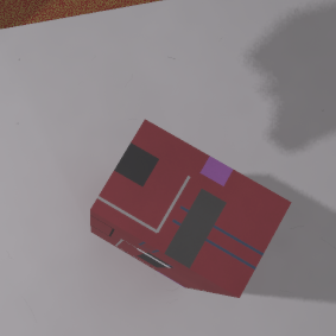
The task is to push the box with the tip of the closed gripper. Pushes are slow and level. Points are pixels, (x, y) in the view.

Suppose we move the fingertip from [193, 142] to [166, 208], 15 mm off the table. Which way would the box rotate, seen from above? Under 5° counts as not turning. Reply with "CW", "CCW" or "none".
none
